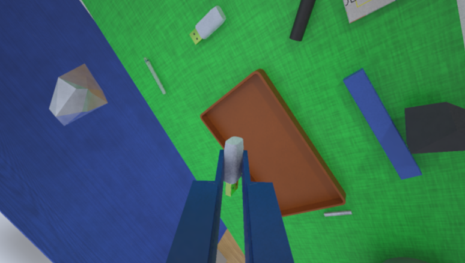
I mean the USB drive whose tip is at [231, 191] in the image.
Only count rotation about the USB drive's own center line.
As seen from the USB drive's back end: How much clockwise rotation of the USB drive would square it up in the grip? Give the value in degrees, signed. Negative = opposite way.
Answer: -27

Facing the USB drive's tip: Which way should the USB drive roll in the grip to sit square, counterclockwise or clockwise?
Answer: clockwise

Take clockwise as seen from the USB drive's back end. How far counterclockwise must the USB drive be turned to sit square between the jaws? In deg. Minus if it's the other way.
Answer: 27

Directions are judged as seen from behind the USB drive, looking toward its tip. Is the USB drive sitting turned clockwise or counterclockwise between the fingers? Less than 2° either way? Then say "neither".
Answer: clockwise

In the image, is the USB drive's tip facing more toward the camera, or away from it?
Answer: away
